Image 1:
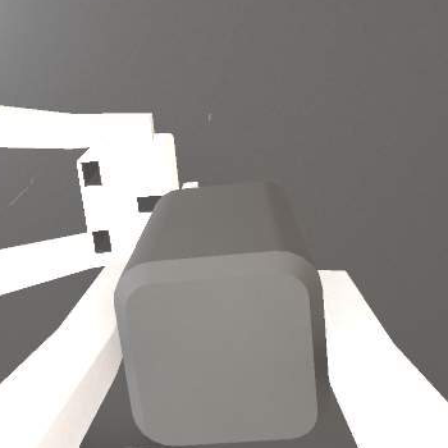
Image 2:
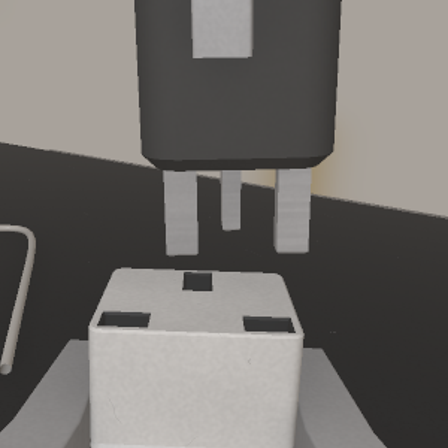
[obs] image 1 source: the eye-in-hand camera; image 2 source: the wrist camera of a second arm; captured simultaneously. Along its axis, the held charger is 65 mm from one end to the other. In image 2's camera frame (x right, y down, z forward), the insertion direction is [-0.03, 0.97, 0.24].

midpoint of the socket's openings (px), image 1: (128,206)
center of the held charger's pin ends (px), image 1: (227,224)
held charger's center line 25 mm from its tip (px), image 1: (226,260)
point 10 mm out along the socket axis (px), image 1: (122,219)
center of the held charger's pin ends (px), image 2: (232,236)
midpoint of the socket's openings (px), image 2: (197,297)
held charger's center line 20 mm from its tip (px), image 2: (232,145)
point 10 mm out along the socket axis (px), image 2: (199,240)
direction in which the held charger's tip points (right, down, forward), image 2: [0.02, 0.96, 0.29]
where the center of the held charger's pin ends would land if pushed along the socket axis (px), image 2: (232,246)
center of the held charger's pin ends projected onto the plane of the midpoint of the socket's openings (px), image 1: (227,221)
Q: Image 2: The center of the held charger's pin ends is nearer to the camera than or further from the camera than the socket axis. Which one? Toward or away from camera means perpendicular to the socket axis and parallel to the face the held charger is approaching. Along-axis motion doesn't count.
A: further
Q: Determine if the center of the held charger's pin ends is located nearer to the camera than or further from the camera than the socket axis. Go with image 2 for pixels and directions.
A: further
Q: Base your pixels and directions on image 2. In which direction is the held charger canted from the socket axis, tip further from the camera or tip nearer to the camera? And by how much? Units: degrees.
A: further, 2.8°
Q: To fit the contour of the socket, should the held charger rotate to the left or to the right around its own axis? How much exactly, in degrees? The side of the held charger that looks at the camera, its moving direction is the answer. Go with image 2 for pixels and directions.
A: left, 1.7°
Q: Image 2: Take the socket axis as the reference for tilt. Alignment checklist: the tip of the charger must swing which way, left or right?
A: left
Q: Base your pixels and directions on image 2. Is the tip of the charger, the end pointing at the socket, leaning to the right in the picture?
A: Yes
